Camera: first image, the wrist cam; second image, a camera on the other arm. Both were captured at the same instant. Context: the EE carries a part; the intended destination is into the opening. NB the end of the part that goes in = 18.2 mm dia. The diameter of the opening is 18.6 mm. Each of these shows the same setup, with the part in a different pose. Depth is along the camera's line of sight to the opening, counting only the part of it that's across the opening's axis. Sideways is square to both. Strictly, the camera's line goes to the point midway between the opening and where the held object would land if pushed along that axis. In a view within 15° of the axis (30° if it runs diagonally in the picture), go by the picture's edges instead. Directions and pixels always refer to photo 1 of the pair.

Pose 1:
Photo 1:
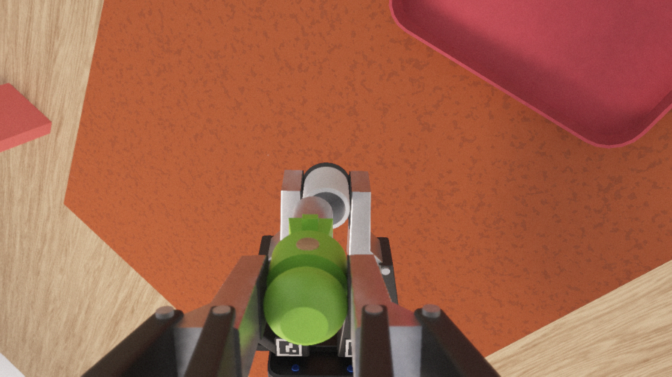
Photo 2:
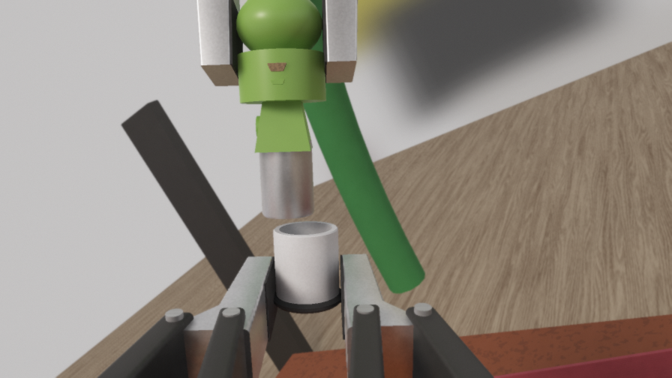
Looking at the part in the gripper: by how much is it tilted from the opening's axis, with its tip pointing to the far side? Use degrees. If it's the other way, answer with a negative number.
1
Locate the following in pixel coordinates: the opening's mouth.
(325, 209)
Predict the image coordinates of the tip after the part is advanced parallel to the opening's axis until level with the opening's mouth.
(313, 207)
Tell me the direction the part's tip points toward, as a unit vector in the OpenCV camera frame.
[0.01, -0.46, 0.89]
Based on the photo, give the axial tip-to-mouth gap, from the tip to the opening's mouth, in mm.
5 mm

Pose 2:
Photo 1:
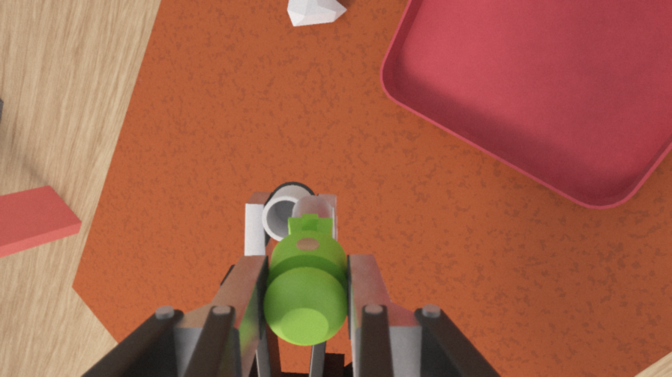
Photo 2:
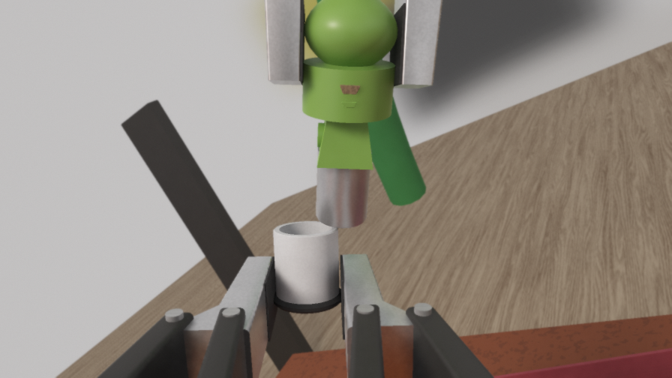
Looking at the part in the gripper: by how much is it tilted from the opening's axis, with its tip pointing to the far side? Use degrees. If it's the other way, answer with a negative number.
-12
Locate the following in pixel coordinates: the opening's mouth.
(286, 219)
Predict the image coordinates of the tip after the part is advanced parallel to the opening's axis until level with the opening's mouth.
(313, 210)
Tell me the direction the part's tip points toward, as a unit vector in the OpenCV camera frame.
[0.01, -0.46, 0.89]
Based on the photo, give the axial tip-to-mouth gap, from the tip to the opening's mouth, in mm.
3 mm

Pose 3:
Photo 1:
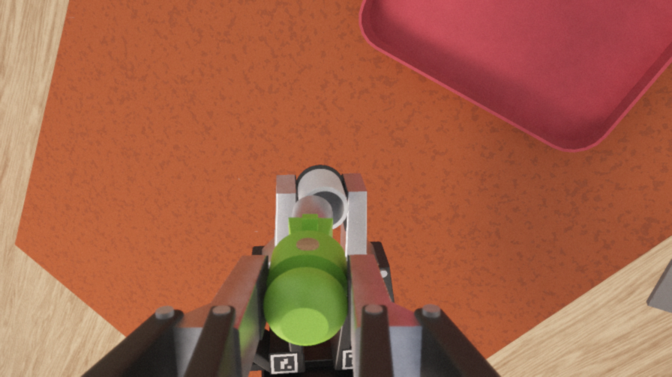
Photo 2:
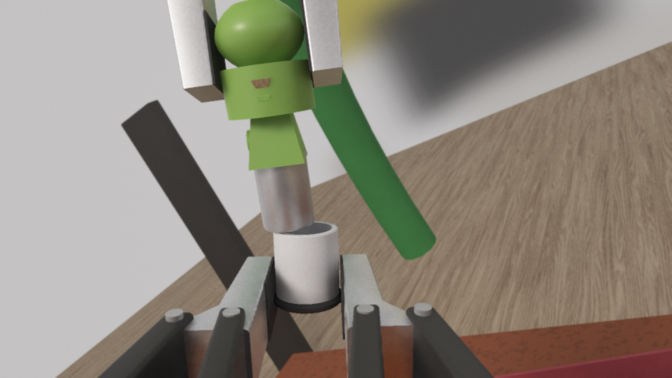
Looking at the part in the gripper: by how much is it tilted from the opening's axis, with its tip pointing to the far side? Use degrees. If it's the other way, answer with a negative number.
-3
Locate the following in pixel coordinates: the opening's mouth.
(324, 209)
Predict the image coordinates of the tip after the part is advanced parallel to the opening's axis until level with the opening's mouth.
(312, 210)
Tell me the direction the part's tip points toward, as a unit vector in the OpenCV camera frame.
[0.01, -0.46, 0.89]
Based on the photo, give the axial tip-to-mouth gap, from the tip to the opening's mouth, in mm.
2 mm

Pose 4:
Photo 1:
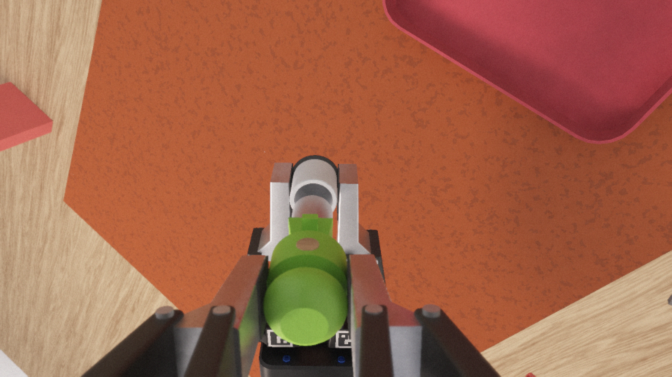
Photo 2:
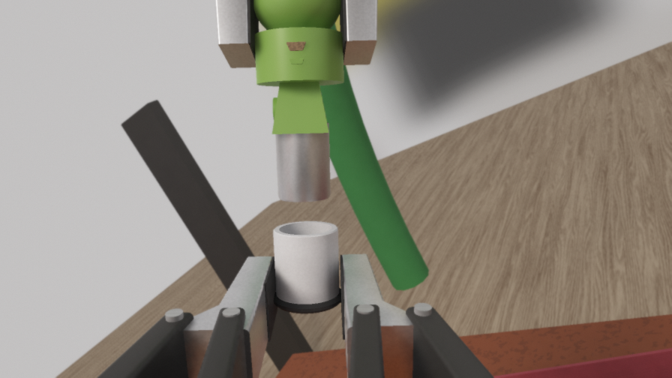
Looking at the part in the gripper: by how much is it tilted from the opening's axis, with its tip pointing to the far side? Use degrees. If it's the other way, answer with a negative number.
0
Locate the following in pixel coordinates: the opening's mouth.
(313, 200)
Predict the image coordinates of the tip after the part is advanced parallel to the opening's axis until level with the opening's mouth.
(313, 200)
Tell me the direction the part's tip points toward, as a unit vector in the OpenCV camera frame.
[0.01, -0.46, 0.89]
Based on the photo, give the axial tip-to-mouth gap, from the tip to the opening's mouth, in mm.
11 mm
